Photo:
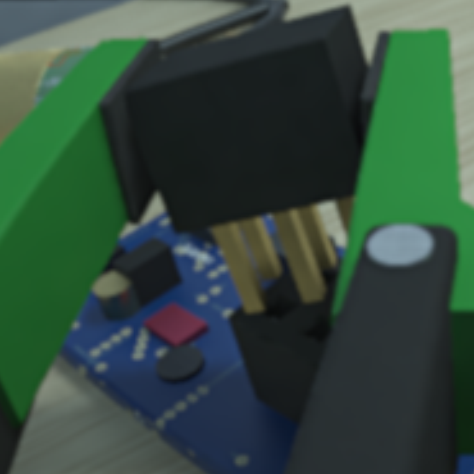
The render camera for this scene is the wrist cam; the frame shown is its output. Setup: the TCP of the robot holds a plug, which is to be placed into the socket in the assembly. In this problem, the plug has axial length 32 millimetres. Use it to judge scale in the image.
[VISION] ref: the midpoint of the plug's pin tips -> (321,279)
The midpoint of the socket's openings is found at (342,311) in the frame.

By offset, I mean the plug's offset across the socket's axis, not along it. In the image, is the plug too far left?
Yes

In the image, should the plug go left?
No

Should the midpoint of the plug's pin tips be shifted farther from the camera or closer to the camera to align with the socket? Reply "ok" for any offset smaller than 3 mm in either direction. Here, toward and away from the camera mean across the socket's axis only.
closer

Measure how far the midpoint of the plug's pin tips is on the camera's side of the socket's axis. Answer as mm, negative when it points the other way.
-3.8

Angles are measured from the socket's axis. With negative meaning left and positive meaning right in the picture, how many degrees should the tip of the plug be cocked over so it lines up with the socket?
-5.9°

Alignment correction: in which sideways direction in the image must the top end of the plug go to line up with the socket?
Right

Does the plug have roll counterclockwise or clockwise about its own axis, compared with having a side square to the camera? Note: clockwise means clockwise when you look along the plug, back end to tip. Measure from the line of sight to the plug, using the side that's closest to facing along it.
clockwise

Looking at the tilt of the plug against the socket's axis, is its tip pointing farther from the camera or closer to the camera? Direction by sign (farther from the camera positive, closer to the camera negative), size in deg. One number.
-7.8

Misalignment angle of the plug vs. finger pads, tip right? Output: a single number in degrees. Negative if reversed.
13.2

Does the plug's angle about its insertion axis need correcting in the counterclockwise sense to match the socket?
No.

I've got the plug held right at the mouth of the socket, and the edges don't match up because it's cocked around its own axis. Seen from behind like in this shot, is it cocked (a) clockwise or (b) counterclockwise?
b

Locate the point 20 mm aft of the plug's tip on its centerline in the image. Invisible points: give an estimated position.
(269,138)

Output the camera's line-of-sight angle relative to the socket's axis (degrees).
53.8

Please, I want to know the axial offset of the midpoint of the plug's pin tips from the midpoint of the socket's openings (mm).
2.9

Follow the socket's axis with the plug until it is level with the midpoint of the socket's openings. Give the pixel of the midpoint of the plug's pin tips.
(325,297)

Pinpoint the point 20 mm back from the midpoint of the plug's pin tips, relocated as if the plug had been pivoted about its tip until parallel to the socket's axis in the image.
(287,141)
